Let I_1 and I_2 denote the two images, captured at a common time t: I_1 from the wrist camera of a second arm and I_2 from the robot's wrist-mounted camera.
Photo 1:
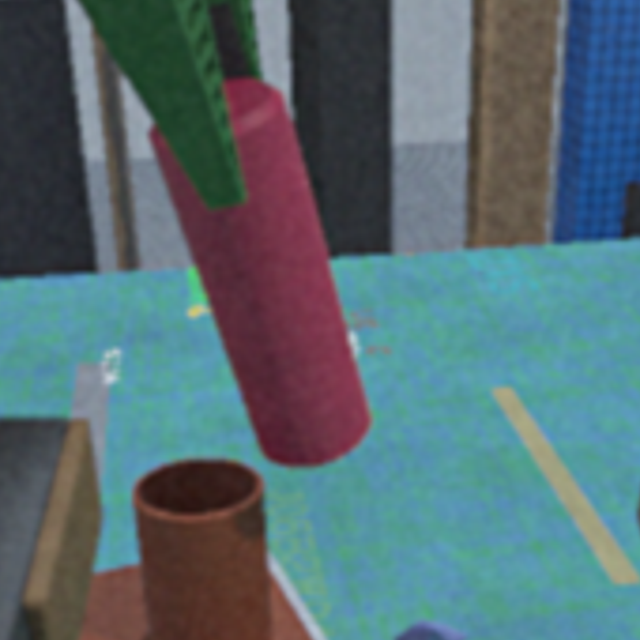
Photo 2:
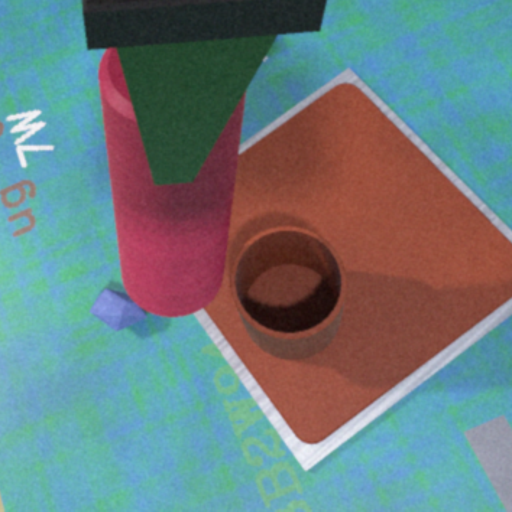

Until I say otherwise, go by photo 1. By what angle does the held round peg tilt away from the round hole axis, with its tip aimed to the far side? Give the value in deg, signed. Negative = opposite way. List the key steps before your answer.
If it were straight, the held round peg would be seen about 64° from end-on
It's seen about 55° from end-on
Its rear end leans 64 - 55 = 9° to the near side, so its tip points to the far side
Answer: +9
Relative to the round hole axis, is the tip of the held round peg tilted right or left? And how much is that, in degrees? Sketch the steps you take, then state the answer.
Tip at (316, 436)
50 mm back along its center line: (261, 262)
If it were straight, that would be at (309, 240)
The difference has a component of 50.4 px left
At about 4.41 px/mm, that's 50.4 / 4.41 = 11.4 mm
Its rear end leans asin(11.4 / 50) = 13° that way, so its tip points right
Answer: 13 degrees right
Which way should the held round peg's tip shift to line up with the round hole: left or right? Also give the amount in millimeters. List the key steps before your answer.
Tip at (316, 436), round hole at (198, 485)
Gap along the axis ≈ 17.1 mm
Pushed straight in, it lands at (318, 496)
Its miss has a component of 119.6 px right
Scale that way ≈ 3.86 px/mm
Offset = 119.6 / 3.86 = 31.0 mm
Answer: 31.0 mm left
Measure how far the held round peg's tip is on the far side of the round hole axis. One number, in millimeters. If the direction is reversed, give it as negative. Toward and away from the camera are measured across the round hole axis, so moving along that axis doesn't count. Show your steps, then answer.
Photo 1: tip at (316, 436), round hole at (198, 485)
Photo 2: tip at (172, 273), round hole at (287, 280)
Let g be the gap along the axis, d the offset away from photo 1's camera, and s the offset to the right in photo 1
s ≈ 31.0 mm
In photo 1 it looks 9.7 mm out along the axis: 0.88 g + 0.47 d - 0.03 s = 9.7
In photo 2 it looks 4.6 mm out along the axis: 0.24 g - 0.93 d - 0.28 s = 4.6
Solving: g = 17.3 mm, d = -9.8 mm
Answer: -9.8
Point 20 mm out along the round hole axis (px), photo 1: (191, 416)
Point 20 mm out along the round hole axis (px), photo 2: (285, 262)
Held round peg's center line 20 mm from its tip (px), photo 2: (172, 238)
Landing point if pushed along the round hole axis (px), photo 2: (181, 286)
